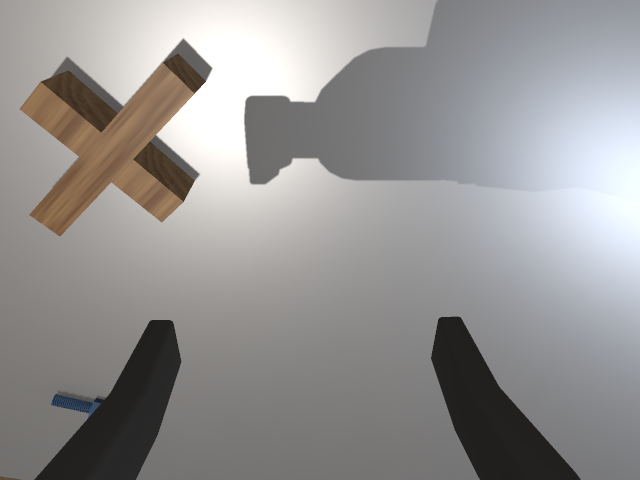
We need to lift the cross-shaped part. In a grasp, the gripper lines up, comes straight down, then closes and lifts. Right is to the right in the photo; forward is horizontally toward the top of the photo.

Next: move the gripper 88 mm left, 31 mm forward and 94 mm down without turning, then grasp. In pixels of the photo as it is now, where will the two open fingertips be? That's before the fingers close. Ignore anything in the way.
(25, 153) and (207, 153)

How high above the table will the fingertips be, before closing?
20 mm

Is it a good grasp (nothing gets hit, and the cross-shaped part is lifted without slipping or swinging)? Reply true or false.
true
